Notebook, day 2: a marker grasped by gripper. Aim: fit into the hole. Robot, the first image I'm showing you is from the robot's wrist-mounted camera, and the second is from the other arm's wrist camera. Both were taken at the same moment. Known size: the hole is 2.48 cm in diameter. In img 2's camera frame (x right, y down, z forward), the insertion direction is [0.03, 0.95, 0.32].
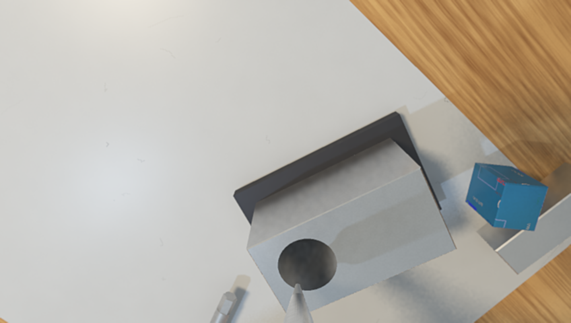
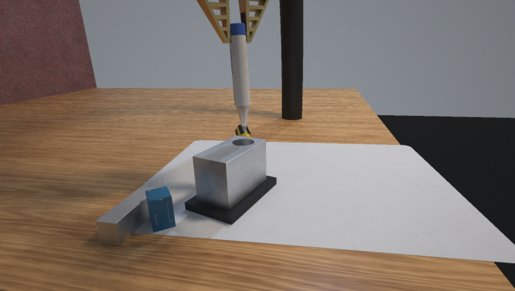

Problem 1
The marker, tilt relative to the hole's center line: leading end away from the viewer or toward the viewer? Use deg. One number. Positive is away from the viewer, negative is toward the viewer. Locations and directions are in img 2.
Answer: -4
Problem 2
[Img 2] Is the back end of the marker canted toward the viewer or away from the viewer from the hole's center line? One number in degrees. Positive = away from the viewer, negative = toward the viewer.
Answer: 4
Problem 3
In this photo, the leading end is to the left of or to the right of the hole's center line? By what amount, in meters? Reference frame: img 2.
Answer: 0.0021 m right
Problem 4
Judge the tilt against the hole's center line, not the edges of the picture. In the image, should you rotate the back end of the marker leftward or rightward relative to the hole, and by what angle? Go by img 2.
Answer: Rightward, 2°
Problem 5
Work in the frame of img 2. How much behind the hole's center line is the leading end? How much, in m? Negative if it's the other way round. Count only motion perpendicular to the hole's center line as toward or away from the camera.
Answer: 0.0047
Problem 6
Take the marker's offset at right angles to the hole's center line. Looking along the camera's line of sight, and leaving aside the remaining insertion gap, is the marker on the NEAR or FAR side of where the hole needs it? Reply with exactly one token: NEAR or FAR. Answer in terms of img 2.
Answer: FAR
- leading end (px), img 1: [297, 285]
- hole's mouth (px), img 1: [307, 265]
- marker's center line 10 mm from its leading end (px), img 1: [297, 302]
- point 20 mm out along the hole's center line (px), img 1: [309, 294]
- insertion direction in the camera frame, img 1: [0.01, -0.29, 0.96]
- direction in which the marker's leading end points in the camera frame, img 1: [0.01, -0.36, 0.93]
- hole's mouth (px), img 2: [243, 142]
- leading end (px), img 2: [244, 132]
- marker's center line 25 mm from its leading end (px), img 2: [242, 109]
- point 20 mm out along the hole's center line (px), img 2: [242, 124]
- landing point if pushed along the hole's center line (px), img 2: [245, 140]
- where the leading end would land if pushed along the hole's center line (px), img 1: [297, 271]
